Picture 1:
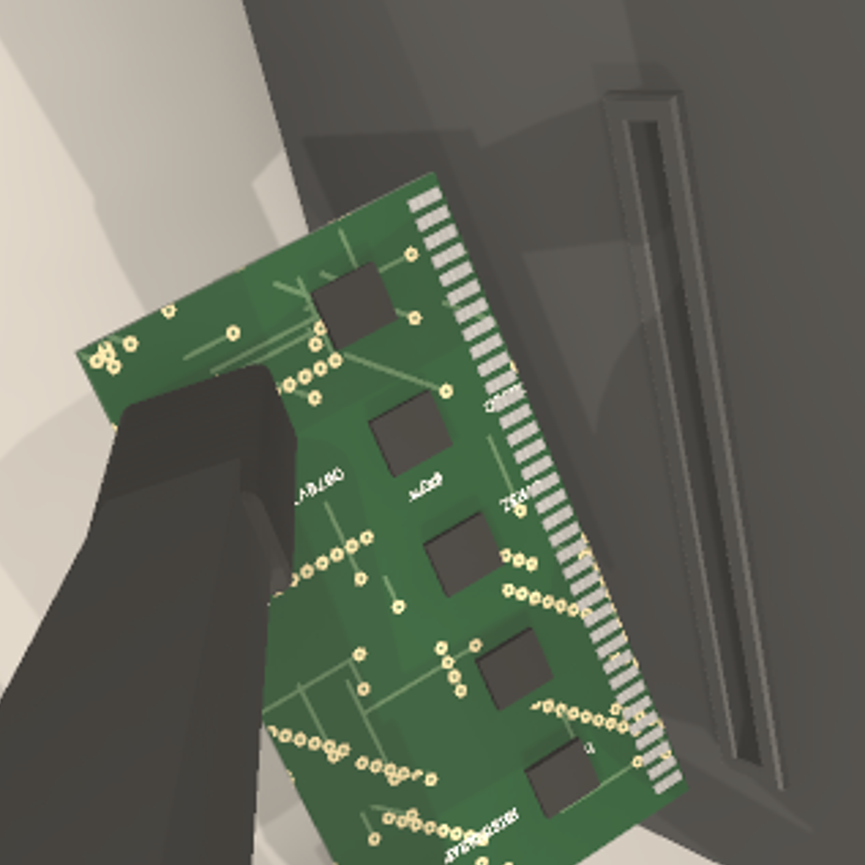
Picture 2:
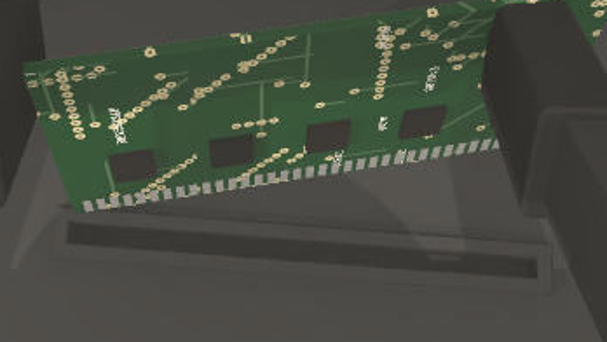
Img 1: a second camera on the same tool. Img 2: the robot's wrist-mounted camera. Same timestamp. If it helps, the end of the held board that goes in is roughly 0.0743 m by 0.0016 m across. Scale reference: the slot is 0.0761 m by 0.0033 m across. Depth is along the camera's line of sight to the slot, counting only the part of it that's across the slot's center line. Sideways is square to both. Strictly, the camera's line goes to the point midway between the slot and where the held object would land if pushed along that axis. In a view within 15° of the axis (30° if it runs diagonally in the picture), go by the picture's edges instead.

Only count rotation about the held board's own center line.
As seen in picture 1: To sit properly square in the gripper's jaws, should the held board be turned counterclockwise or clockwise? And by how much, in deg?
11° clockwise
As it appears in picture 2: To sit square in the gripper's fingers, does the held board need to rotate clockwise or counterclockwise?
clockwise
